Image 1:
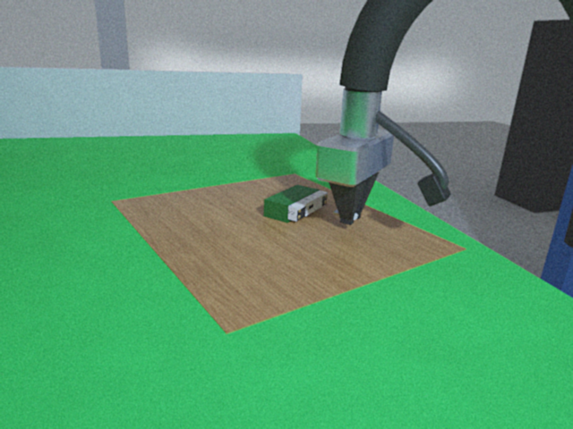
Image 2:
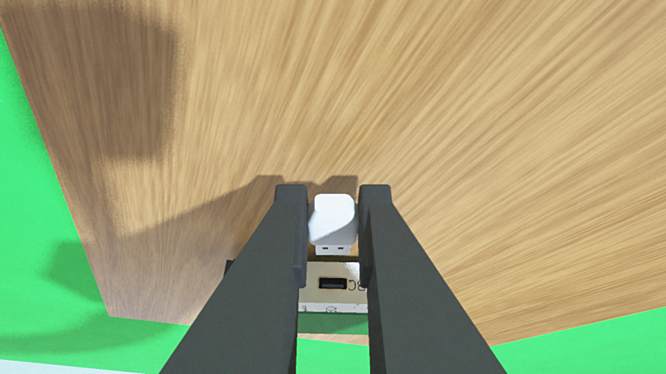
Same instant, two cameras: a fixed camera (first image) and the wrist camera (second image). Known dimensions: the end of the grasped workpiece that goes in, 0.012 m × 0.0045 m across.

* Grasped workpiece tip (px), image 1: x=335, y=212
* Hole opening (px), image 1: x=311, y=206
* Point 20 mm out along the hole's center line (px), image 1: x=323, y=209
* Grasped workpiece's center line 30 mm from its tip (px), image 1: x=355, y=216
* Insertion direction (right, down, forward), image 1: [-0.84, -0.23, 0.48]
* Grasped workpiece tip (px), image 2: x=332, y=249
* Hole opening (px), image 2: x=332, y=283
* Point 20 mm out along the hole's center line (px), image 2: x=332, y=266
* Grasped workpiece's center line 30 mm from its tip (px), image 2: x=332, y=205
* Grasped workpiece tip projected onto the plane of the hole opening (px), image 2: x=332, y=285
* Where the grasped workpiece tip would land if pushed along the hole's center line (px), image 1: x=311, y=205

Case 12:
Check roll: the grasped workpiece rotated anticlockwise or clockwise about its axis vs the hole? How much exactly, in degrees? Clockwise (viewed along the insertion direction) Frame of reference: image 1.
Anticlockwise, 1°

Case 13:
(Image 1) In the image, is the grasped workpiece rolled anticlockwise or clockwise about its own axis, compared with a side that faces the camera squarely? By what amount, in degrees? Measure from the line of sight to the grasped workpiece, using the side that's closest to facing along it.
Can't tell exactly from this view: somewhere between 20° clockwise and 34° anticlockwise. A closer look or another angle would help.

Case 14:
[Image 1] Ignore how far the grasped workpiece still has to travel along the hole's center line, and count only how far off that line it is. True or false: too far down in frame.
False

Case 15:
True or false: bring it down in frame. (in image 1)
True

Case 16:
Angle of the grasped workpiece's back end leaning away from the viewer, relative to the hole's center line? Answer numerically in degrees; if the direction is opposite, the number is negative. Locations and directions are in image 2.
0
